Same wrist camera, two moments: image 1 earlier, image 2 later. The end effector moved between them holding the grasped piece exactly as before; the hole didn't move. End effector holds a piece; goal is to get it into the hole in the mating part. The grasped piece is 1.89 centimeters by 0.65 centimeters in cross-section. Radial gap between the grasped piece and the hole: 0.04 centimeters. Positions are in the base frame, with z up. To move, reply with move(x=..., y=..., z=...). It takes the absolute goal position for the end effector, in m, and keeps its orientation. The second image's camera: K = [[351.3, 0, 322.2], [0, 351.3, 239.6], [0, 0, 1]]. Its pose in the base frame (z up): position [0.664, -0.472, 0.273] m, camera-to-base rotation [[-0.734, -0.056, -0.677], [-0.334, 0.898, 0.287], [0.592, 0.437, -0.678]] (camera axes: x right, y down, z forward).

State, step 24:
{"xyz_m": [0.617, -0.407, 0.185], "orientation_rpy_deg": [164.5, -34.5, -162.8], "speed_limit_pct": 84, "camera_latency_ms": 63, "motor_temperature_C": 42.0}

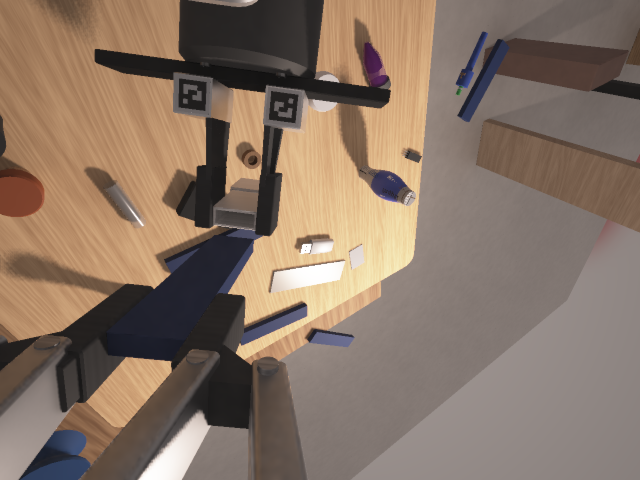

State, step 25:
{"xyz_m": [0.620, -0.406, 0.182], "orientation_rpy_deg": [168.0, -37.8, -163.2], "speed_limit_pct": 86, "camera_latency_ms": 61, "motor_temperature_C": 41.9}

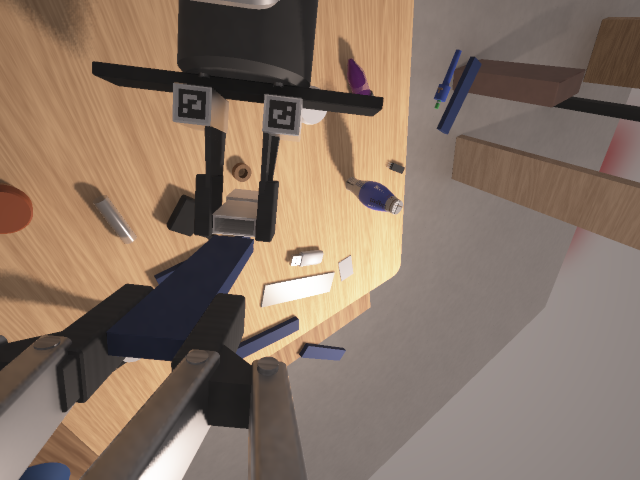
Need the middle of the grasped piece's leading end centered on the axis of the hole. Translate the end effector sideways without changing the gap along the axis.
move(x=0.623, y=-0.411, z=0.180)
